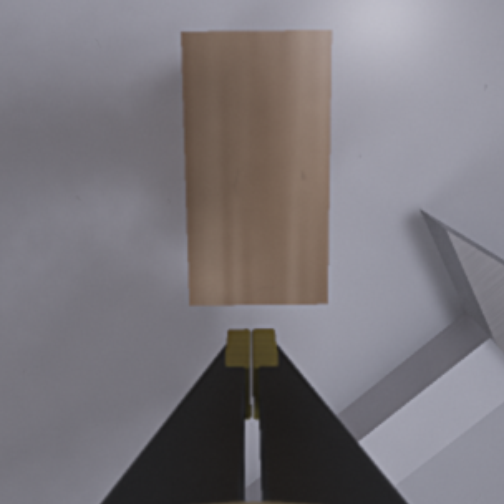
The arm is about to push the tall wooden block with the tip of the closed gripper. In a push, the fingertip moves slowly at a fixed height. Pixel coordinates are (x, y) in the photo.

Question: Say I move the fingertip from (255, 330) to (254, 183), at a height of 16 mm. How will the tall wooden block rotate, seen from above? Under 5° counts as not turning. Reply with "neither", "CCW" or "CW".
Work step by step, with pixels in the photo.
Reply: In the photo, it goes mostly up.
The center of mass is at (255, 146). Projected to the push's height, it's at (254, 136).
The push's line passes through the center of mass.
Pushing up, through the center of mass, slides it with almost no turn.
Answer: neither
